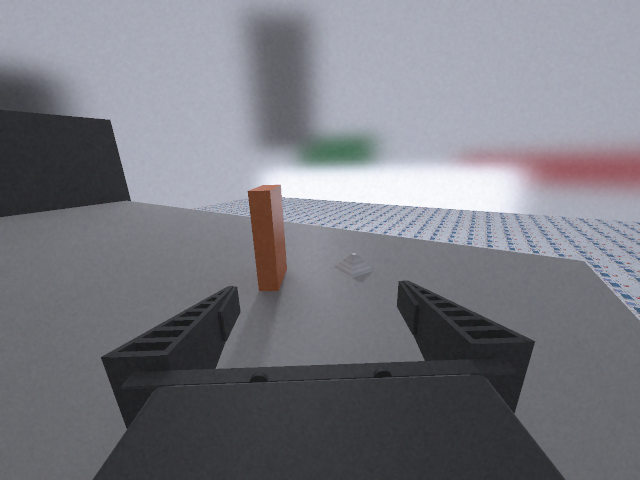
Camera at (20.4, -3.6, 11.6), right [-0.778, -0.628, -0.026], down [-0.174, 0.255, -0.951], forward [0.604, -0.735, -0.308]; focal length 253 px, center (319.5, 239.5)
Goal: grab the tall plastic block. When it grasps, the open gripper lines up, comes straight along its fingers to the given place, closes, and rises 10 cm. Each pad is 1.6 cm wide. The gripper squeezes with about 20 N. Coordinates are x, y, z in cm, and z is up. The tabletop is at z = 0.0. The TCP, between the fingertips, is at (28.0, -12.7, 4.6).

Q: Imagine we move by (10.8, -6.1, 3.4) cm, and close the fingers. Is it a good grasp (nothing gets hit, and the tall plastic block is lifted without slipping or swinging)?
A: Yes

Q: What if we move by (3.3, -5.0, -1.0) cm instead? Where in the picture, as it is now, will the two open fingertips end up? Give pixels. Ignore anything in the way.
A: (271, 268) and (381, 265)

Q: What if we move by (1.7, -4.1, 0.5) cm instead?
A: (275, 259) and (398, 255)
